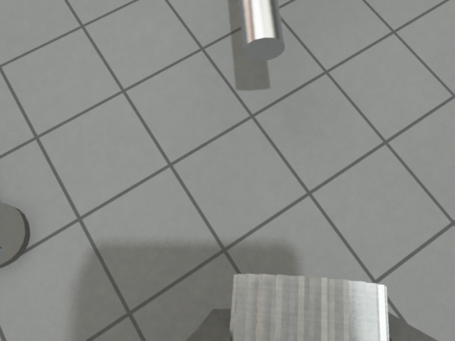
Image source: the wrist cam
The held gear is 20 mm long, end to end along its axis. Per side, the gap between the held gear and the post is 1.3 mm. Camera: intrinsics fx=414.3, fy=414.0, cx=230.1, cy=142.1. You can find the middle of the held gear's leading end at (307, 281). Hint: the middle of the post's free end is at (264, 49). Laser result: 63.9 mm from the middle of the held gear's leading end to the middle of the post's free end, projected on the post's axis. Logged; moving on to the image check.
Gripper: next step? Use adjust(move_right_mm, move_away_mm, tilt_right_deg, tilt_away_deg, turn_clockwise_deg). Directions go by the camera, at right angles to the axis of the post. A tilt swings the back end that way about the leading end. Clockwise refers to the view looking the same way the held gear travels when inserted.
adjust(-3.4, 5.0, 9, 1, 0)
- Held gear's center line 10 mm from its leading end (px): (306, 330)
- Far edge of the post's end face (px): (265, 60)
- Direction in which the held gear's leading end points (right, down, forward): [0.08, -0.93, 0.35]
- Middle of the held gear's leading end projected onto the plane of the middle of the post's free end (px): (274, 37)
